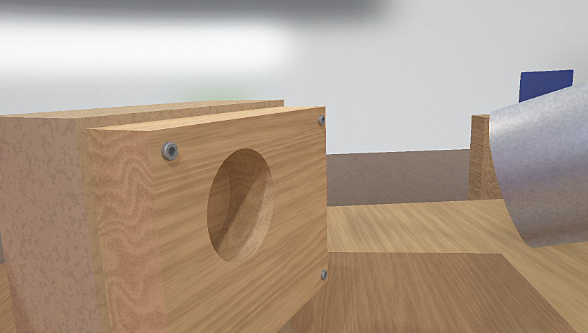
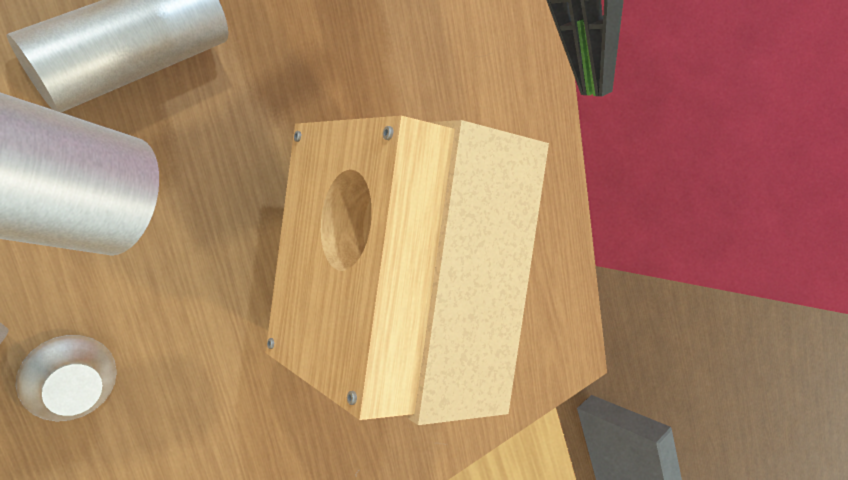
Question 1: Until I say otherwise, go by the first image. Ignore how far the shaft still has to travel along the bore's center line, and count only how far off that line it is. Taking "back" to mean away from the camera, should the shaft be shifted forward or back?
back

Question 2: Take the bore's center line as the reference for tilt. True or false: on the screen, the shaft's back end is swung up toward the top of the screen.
True

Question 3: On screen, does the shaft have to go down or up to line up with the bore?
Down

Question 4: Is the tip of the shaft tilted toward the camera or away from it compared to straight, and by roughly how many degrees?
Away from the camera, 13°
